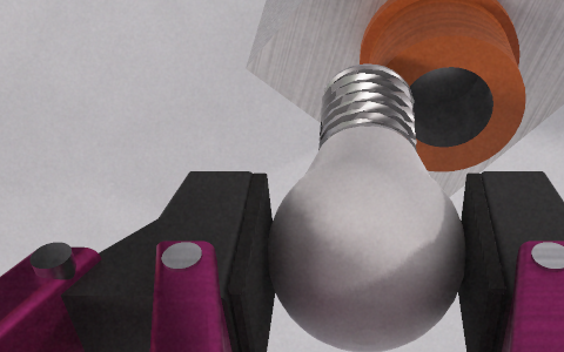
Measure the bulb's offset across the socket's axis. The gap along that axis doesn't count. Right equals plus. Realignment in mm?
15 mm
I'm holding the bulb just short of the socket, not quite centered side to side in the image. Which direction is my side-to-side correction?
Rightward.
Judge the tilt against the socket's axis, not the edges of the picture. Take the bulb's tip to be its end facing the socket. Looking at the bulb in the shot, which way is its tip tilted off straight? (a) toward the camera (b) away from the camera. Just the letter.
a
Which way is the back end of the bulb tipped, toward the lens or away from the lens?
Away from the lens
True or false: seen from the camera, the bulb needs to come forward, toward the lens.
False
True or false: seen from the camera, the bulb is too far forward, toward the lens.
True
